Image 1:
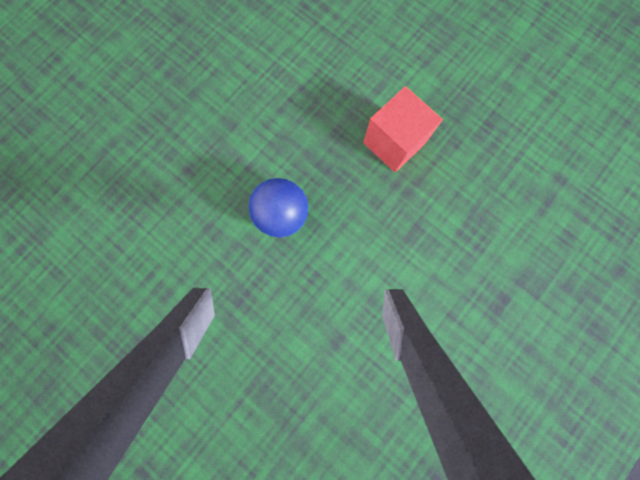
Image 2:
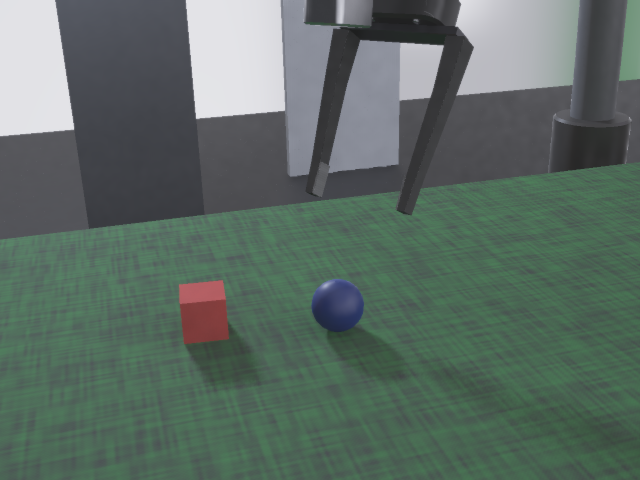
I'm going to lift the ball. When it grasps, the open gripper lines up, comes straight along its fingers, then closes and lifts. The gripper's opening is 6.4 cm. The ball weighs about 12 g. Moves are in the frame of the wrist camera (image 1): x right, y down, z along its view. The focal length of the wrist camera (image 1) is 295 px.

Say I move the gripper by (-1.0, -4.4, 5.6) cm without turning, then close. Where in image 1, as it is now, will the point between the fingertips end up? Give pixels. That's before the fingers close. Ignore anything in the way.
(287, 203)

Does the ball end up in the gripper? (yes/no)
yes

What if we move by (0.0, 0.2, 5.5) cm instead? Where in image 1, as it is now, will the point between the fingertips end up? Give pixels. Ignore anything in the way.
(305, 285)

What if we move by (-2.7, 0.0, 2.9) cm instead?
(245, 289)

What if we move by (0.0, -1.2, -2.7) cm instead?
(291, 280)

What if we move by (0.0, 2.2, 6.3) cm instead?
(306, 317)

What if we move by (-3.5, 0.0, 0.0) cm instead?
(205, 302)

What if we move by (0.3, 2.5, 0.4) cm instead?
(306, 365)

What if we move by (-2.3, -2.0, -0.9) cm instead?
(230, 249)
